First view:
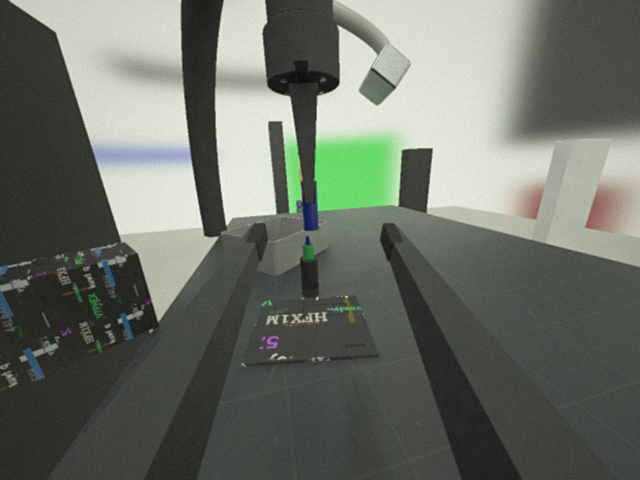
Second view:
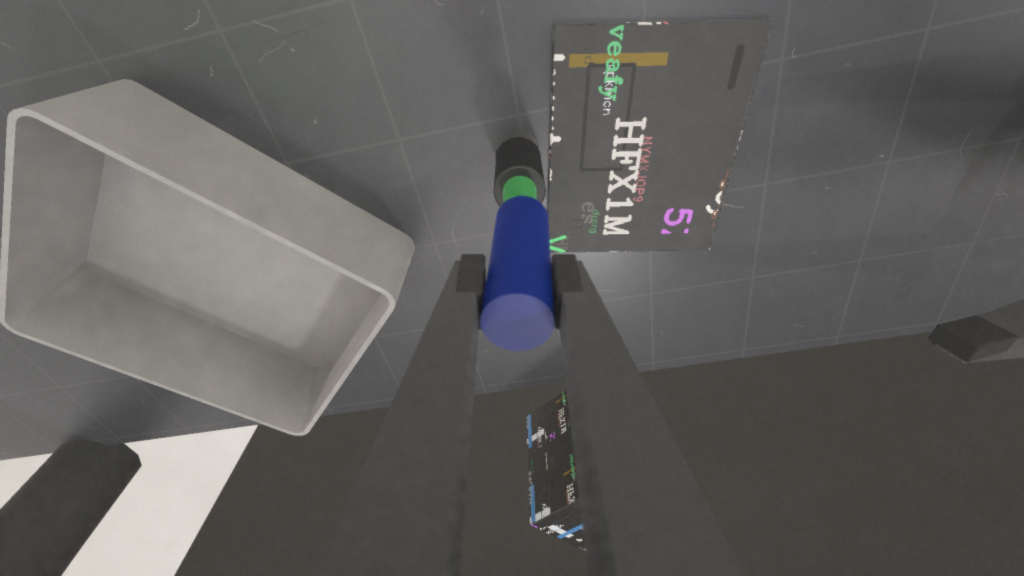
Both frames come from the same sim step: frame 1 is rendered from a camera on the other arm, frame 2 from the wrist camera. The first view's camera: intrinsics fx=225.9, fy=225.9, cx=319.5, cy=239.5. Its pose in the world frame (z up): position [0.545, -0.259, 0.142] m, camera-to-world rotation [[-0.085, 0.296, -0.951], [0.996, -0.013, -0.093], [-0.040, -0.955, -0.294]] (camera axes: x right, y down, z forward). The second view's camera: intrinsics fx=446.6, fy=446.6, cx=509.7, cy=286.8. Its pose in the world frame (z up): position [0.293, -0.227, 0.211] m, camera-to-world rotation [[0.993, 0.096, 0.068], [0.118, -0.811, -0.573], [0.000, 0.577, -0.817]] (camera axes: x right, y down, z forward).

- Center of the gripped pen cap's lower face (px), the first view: [311, 229]
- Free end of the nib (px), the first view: [307, 235]
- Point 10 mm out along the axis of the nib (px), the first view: [306, 227]
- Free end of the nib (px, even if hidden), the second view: [521, 222]
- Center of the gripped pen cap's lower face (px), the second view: [522, 219]
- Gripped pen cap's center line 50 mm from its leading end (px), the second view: [517, 317]
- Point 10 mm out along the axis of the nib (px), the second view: [521, 236]
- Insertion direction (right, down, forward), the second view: [0.00, -0.58, 0.82]
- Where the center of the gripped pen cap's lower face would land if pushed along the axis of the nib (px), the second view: [521, 209]
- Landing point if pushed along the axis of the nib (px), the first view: [311, 235]
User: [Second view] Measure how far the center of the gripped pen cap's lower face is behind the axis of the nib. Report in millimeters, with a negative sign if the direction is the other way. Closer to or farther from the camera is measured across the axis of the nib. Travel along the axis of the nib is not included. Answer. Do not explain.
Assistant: -5
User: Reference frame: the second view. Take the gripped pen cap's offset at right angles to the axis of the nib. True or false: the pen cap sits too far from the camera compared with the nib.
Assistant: False
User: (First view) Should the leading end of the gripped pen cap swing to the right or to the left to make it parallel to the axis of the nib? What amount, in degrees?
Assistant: 0°
